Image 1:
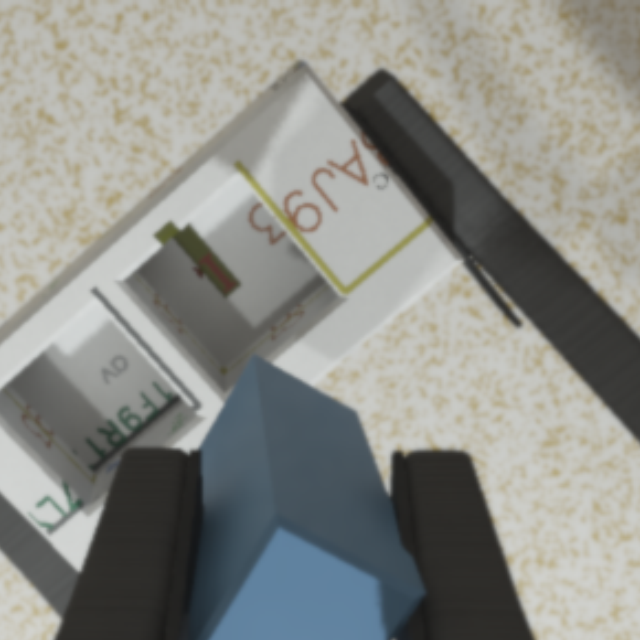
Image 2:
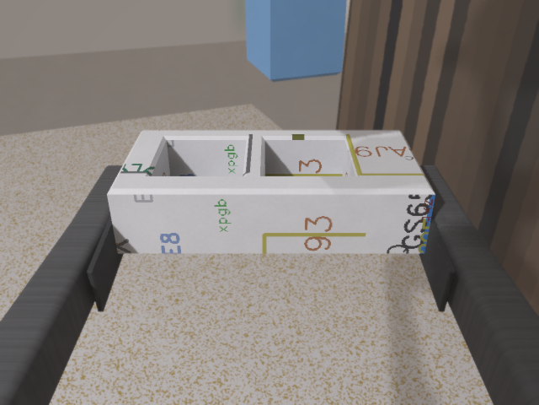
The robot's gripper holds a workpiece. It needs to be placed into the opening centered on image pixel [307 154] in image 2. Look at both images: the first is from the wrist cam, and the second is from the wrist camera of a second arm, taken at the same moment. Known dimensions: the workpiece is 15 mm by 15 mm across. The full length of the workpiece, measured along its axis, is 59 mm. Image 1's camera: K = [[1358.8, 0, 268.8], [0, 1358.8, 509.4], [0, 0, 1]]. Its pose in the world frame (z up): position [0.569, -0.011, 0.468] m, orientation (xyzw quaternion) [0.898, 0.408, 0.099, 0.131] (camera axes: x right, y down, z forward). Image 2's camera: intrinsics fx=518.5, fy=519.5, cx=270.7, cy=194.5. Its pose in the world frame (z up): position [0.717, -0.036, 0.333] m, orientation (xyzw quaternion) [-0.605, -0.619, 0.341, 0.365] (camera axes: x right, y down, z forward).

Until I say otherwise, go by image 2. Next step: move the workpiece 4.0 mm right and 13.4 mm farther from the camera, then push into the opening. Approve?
Not yet. Twist the workpiece 19° clockwise, as seen from its back end. Then make that move, and slide it straight in.

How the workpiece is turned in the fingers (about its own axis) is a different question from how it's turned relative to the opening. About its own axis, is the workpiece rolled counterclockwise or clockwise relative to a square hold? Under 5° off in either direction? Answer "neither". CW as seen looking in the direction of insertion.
clockwise
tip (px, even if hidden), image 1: [275, 431]
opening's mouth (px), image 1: [232, 289]
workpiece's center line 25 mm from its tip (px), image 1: [285, 497]
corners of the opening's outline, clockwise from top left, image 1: [122, 281], [240, 178], [340, 297], [224, 394]
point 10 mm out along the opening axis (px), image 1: [233, 303]
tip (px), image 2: [292, 68]
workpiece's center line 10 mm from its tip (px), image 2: [293, 18]
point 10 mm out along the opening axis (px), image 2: [308, 117]
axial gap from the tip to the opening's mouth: 25.8 mm
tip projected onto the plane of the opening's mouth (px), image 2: [290, 179]
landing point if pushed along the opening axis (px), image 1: [266, 379]

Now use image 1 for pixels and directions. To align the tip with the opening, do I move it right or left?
left

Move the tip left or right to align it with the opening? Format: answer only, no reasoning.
left
